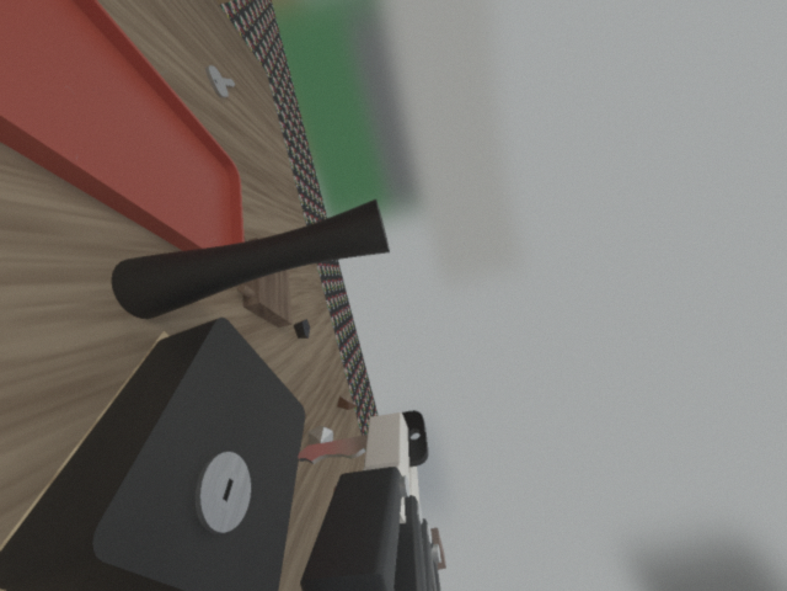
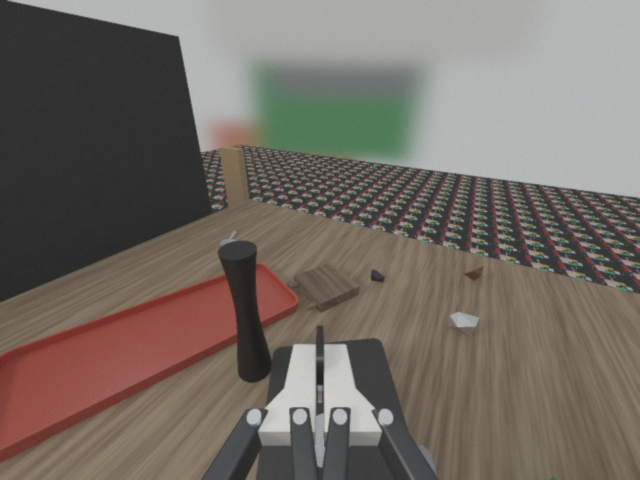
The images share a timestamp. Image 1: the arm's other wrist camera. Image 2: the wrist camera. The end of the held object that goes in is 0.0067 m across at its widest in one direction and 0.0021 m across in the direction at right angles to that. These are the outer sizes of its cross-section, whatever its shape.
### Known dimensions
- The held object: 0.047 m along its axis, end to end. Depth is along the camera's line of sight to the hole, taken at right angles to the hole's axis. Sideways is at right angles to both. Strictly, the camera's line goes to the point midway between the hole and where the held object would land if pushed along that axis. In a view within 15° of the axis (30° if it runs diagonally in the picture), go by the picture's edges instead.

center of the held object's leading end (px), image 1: (299, 457)
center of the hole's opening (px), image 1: (228, 489)
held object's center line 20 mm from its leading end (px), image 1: (352, 447)
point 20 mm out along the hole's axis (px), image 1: (277, 475)
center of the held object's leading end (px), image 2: (320, 400)
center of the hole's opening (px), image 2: (326, 438)
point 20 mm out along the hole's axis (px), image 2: (323, 418)
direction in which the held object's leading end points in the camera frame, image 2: [0.00, 0.85, 0.53]
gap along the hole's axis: 28.6 mm
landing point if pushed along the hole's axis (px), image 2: (324, 430)
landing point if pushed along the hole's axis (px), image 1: (230, 477)

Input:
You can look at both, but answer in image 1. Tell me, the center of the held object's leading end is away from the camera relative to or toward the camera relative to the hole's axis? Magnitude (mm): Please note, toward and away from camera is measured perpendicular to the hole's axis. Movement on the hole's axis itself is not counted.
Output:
1.7 mm away

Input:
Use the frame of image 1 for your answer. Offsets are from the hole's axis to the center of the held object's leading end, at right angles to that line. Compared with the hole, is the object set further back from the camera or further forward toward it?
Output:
Further back

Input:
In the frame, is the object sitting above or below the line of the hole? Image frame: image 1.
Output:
Above

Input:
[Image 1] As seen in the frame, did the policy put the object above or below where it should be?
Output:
Above

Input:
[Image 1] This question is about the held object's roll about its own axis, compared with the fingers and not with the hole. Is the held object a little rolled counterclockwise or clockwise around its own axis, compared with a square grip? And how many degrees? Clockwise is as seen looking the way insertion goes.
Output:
0°

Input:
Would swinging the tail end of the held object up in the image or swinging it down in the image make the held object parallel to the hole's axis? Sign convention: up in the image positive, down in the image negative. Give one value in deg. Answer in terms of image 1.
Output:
5

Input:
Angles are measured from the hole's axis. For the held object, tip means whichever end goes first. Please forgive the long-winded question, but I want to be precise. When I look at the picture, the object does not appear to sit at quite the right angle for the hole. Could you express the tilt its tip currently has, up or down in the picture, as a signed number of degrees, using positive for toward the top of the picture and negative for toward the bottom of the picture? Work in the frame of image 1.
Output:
+5°

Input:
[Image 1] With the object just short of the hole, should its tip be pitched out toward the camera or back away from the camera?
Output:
Back away from the camera

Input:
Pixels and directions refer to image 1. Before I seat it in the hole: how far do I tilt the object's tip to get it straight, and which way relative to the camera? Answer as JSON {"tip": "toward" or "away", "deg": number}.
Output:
{"tip": "away", "deg": 3}

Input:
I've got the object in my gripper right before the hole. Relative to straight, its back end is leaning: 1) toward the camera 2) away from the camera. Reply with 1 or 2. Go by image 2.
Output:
1

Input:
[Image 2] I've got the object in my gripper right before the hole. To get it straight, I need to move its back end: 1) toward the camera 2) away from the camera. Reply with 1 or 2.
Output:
2
